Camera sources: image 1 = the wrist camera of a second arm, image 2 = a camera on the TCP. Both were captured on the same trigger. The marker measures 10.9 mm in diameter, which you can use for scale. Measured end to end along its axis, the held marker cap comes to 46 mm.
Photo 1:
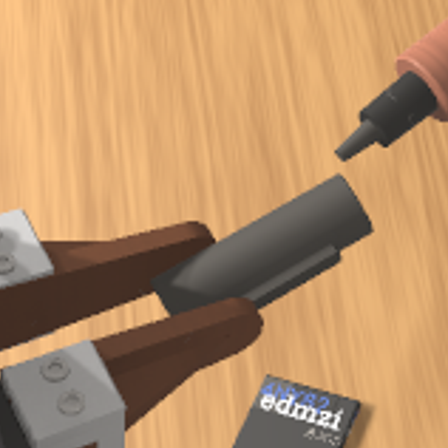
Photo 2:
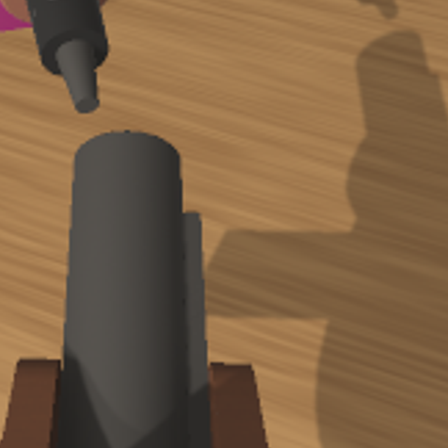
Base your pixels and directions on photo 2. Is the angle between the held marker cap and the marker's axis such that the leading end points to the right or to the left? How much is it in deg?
right, 13.0 degrees
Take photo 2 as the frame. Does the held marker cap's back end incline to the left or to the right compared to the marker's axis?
left
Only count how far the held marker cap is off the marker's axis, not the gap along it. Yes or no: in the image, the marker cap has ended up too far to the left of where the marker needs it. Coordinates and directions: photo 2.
No
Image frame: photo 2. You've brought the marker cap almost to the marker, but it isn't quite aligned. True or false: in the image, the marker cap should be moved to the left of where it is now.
True
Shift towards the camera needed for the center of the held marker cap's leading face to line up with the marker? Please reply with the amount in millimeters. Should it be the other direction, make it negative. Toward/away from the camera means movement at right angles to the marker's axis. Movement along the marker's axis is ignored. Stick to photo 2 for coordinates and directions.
11.8
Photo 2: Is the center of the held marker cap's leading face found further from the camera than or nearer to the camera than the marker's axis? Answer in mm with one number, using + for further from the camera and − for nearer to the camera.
11.8
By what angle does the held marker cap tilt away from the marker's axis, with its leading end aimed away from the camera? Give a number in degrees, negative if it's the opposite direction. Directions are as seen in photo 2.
-1.5
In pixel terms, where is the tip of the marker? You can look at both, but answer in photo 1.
(339, 156)
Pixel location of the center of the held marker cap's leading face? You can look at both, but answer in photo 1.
(356, 202)
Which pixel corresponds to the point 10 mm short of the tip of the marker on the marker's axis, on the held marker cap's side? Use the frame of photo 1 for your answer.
(303, 184)
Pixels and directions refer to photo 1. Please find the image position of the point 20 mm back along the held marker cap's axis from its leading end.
(276, 248)
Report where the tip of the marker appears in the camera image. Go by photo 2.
(87, 105)
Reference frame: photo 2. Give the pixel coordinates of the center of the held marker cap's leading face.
(127, 160)
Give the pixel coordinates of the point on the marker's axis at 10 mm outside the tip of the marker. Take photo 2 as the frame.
(101, 165)
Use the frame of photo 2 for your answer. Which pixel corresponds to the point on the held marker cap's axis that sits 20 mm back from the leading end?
(125, 293)
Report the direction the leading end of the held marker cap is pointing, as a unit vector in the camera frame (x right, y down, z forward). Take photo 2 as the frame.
[0.03, -0.74, 0.67]
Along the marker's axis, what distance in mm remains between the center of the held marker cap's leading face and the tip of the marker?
1.8 mm
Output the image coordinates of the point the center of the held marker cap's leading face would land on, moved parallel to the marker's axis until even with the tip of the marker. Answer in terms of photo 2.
(124, 150)
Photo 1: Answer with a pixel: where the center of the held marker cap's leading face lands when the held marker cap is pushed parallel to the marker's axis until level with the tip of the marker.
(362, 197)
